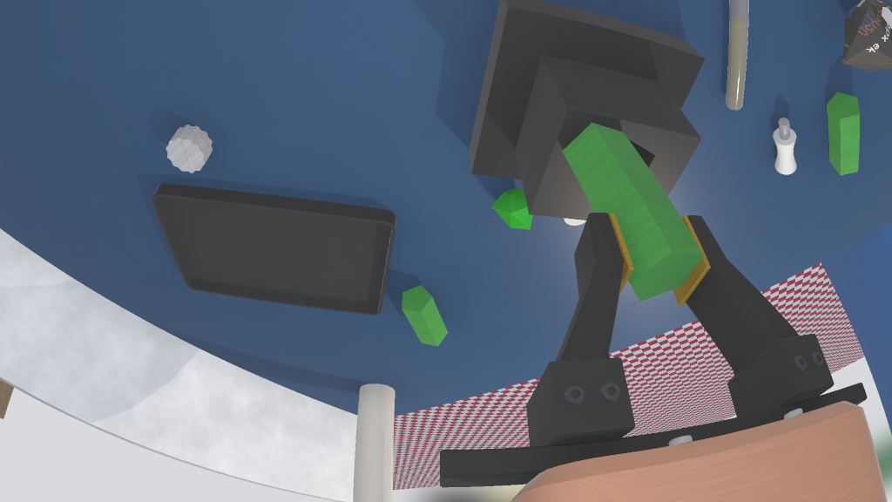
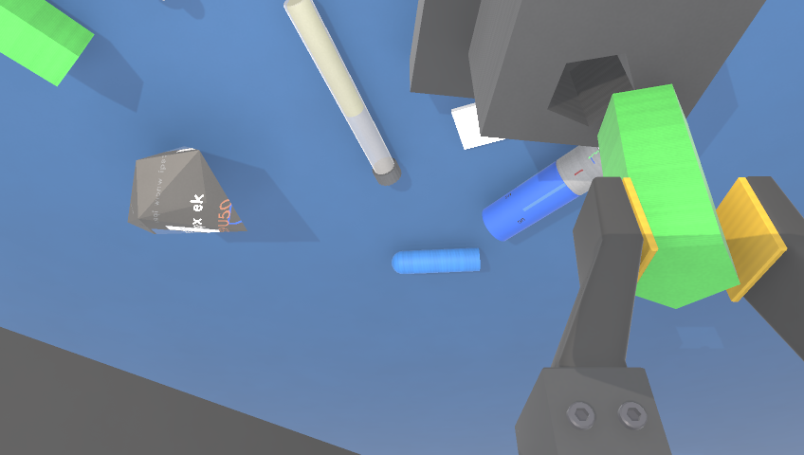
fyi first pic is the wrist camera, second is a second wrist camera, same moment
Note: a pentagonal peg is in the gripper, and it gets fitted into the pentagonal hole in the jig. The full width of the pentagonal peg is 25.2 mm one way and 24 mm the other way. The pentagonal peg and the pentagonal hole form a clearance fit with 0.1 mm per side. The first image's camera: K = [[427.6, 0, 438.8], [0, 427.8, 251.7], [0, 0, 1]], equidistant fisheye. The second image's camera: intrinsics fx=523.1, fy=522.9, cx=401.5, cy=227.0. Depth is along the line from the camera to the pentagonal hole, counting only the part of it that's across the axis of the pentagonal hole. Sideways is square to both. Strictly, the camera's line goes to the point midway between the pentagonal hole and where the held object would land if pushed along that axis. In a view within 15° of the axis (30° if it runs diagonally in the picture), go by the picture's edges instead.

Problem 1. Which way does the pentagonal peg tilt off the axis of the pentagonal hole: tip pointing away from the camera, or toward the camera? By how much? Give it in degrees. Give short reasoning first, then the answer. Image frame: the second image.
Tip at [641, 119]
50 mm back along its center line: [672, 247]
If it were straight, that would be at [703, 252]
The difference has a component of 12.1 px toward the camera
At about 2.27 px/mm, that's 12.1 / 2.27 = 5.3 mm
Its back end leans asin(5.3 / 50) = 6° that way, so its tip points away from the camera
Answer: 6 degrees away

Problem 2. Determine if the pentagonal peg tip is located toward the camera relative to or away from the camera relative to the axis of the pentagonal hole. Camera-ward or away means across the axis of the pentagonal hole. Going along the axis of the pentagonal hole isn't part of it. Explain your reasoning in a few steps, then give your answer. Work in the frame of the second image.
The second image: tip at [641, 119], pentagonal hole at [592, 90]
The first image: tip at [593, 149], pentagonal hole at [625, 166]
Let g be the gap along the axis, d the offset away from the second image's camera, and s the offset to the right in the second image
s ≈ 9.1 mm
In the second image it looks 13.5 mm out along the axis: 0.64 g + 0.76 d - 0.03 s = 13.5
In the first image it looks -10.7 mm out along the axis: 0.7 g - 0.71 d - 0.04 s = -10.7
Solving: g = 1.9 mm, d = 16.5 mm
Answer: away

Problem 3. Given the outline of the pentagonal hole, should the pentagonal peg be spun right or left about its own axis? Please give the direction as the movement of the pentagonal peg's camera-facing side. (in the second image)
right
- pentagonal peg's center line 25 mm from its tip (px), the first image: [622, 196]
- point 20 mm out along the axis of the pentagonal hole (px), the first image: [641, 200]
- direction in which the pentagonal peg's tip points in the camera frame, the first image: [-0.16, -0.78, 0.61]
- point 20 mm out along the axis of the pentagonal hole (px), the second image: [610, 136]
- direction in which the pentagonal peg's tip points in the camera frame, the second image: [0.15, -0.75, 0.65]
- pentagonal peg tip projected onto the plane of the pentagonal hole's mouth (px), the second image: [639, 114]
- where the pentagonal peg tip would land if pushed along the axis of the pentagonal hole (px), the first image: [592, 146]

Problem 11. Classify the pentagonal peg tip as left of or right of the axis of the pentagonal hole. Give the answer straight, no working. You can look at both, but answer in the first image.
left

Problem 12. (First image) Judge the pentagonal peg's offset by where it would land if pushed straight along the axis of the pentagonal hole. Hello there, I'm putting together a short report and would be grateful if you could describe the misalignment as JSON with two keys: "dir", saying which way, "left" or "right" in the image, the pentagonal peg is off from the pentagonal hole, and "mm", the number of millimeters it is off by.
{"dir": "left", "mm": 8.7}

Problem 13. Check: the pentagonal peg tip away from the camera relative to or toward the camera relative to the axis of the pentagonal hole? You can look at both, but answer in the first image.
toward
